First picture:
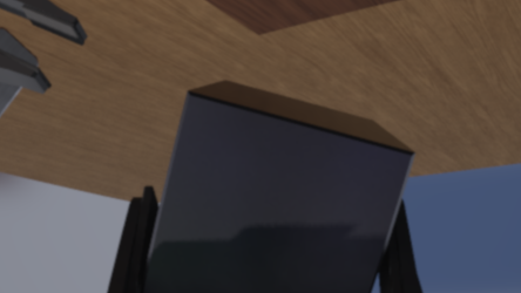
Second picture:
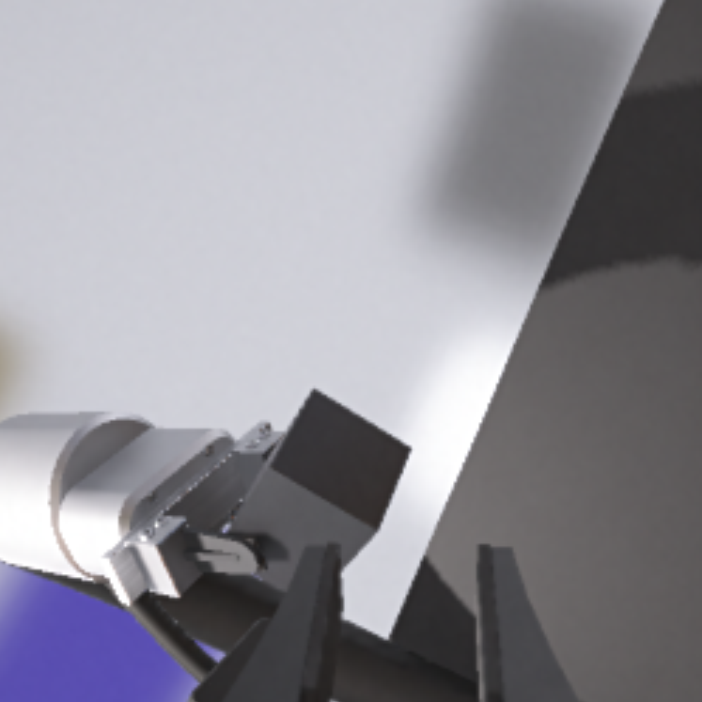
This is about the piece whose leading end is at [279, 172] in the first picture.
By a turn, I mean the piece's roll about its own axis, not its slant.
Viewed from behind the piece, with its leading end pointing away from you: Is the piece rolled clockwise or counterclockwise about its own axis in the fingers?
Clockwise
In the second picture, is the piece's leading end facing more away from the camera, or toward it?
Toward
